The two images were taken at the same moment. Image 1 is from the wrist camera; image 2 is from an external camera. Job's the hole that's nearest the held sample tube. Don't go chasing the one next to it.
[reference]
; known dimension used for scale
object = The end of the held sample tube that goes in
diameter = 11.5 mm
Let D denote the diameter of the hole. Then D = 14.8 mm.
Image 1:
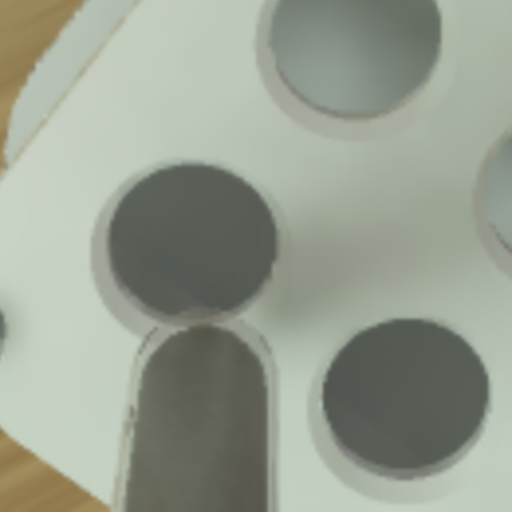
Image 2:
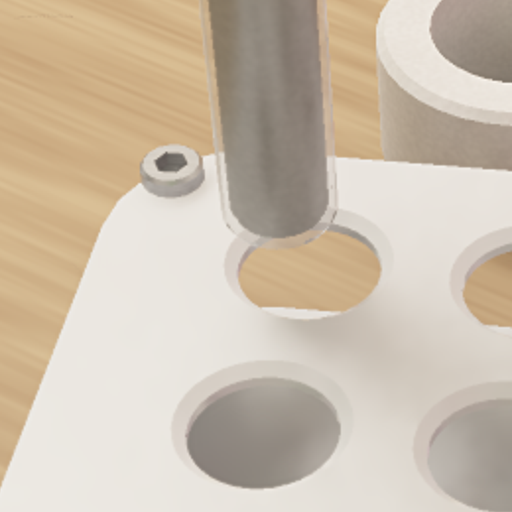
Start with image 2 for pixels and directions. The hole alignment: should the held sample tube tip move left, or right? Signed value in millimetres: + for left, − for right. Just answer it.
-2

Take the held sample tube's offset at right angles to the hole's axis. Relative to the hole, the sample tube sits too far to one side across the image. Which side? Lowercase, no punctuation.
left

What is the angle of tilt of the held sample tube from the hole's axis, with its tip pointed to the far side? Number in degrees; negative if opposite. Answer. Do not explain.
1

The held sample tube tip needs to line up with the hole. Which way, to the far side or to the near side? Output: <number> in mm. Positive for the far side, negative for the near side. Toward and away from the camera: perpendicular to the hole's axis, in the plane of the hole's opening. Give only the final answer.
3

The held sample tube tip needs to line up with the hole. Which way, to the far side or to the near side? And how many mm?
3 mm to the far side

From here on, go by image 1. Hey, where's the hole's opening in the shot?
[191, 254]

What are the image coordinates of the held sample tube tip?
[204, 371]

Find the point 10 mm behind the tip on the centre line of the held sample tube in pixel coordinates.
[197, 479]

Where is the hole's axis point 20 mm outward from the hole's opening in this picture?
[169, 447]

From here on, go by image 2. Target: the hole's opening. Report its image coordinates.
[308, 261]

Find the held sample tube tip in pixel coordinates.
[280, 214]

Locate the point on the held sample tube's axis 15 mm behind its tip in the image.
[270, 94]

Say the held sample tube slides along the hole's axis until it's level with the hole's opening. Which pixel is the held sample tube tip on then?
[286, 281]

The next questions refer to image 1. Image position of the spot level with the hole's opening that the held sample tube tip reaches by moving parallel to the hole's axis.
[211, 291]
